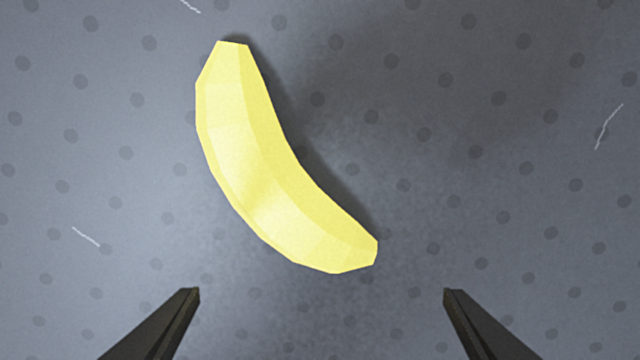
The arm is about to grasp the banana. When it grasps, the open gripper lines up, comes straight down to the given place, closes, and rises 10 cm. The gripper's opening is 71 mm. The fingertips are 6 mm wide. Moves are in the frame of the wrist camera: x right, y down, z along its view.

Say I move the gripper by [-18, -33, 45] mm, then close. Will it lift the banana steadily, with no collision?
Yes.

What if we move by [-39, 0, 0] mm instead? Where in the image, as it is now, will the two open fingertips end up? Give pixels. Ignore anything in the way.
[68, 294] and [310, 295]

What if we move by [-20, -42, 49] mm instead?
[183, 158] and [358, 158]

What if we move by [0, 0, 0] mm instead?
[201, 294] and [443, 295]
